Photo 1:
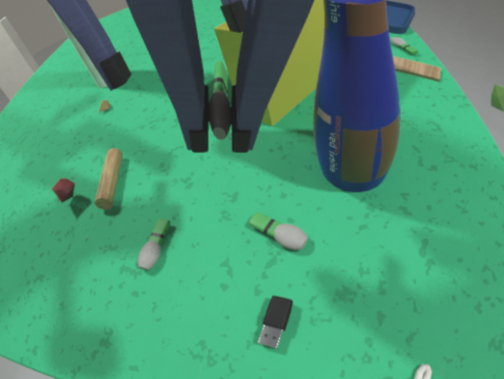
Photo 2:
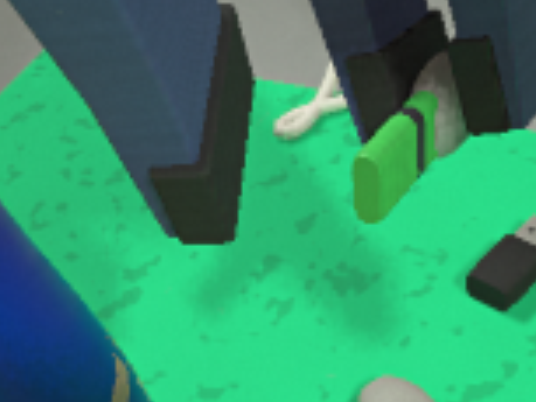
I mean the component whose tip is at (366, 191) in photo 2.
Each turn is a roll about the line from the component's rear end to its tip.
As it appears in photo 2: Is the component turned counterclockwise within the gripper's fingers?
No
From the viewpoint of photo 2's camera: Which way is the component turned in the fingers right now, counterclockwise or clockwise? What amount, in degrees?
15° clockwise
